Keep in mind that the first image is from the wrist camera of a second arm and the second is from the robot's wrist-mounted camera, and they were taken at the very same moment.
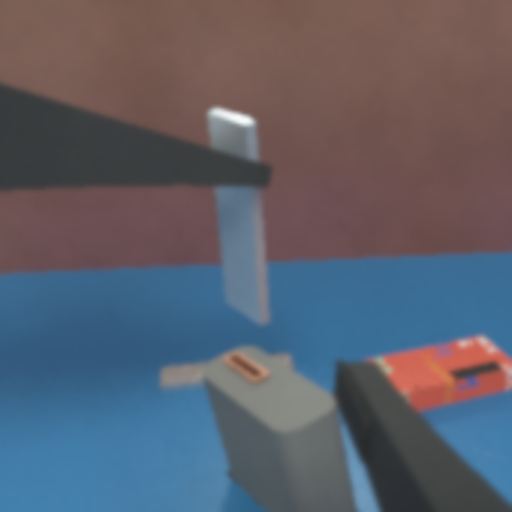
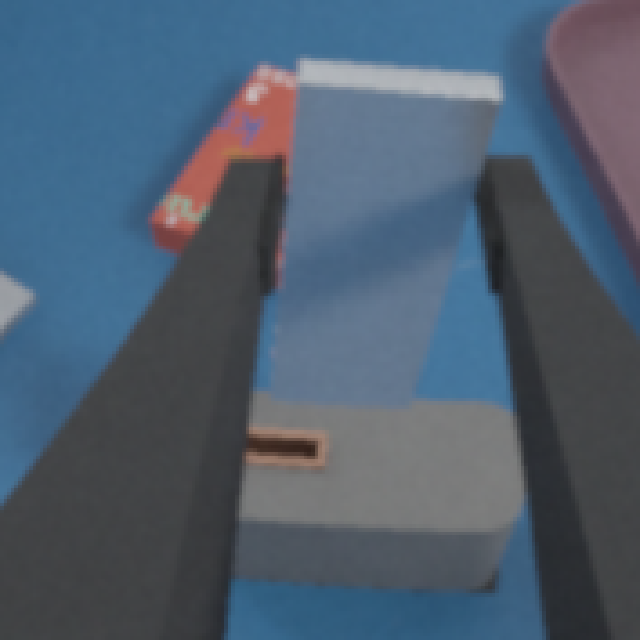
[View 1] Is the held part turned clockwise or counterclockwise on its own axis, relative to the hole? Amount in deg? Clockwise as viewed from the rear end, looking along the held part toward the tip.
4° counterclockwise
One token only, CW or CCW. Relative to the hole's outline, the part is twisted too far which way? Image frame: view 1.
CCW
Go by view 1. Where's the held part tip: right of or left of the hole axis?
right
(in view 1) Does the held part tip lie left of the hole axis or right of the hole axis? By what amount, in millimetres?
6.1 mm right
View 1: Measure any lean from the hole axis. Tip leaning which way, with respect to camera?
Away from the camera.
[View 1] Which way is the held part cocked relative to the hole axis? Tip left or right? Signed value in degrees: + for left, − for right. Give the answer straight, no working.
9
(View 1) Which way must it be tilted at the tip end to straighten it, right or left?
right
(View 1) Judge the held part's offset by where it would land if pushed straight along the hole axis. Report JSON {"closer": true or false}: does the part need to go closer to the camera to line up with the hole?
{"closer": false}
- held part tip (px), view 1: (247, 312)
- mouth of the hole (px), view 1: (245, 365)
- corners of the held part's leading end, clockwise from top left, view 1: (226, 302), (234, 299), (269, 322), (261, 325)
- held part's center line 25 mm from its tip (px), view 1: (242, 252)
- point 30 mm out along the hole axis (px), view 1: (228, 302)
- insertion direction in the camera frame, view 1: [0.26, 0.89, 0.37]
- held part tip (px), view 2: (340, 396)
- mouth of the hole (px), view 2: (258, 444)
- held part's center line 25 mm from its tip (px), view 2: (355, 318)
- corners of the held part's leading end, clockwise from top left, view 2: (271, 382), (408, 389), (409, 409), (270, 401)
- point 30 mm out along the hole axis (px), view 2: (239, 387)
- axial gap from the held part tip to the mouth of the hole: 31.5 mm
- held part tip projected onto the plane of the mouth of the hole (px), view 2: (346, 455)
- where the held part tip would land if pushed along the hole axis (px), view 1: (264, 381)
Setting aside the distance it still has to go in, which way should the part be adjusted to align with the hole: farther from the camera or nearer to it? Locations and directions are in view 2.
Farther
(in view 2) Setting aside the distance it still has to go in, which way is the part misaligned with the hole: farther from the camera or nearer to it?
Nearer
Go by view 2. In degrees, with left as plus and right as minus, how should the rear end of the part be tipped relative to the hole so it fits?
+8°
